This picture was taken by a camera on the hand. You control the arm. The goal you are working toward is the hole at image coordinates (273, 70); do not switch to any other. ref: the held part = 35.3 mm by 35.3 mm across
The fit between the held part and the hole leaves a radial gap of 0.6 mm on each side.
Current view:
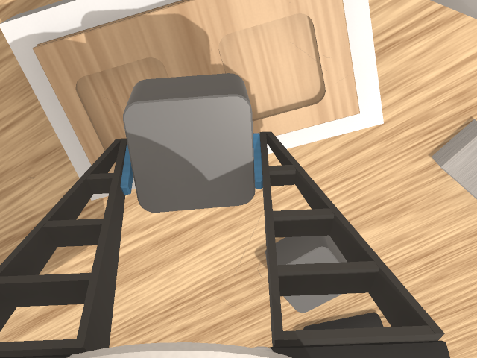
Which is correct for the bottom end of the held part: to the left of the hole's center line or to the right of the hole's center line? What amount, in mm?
left, 30.4 mm

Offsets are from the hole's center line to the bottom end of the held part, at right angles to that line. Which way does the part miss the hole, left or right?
left

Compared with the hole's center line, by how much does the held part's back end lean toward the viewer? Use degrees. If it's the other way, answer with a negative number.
2

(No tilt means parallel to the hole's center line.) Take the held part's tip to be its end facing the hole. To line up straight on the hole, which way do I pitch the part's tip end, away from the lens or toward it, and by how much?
Toward the lens, 2°

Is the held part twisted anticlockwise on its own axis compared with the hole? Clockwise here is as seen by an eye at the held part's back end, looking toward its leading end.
no

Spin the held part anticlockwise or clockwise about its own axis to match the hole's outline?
anticlockwise

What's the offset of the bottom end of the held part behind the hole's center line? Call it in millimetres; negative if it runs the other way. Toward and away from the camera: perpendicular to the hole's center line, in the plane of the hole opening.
4.8

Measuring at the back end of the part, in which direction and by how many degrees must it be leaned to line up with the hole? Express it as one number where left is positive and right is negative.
+2°

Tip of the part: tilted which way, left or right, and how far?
2° to the left
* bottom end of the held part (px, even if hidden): [193, 129]
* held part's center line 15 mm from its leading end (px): [192, 148]
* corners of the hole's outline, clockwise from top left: [214, 37], [310, 9], [327, 100], [240, 124]
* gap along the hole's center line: 37.1 mm
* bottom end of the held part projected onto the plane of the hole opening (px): [197, 90]
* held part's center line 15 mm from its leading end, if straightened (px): [191, 149]
